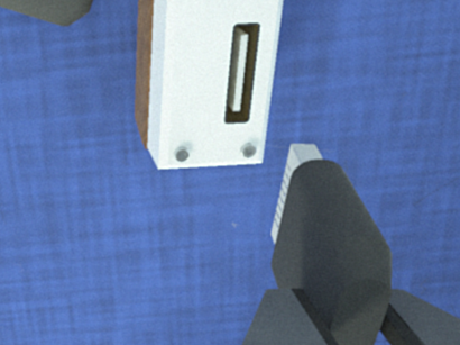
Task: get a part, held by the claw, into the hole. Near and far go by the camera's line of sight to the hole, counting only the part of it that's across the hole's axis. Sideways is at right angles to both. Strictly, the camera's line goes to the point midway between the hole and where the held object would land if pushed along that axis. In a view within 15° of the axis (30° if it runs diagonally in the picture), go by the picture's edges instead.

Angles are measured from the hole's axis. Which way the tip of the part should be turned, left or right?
It should be turned to the left.
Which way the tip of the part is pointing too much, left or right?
It points too much to the right.
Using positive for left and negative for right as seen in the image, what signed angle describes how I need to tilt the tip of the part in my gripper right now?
9°
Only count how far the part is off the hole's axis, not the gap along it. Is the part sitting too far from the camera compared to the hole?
Yes
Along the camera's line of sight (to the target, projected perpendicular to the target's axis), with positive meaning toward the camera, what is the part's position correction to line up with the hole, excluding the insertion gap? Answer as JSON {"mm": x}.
{"mm": 18.9}
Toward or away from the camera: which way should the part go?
Toward the camera
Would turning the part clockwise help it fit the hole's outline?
No.
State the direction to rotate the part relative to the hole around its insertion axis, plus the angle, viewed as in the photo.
counterclockwise, 2°
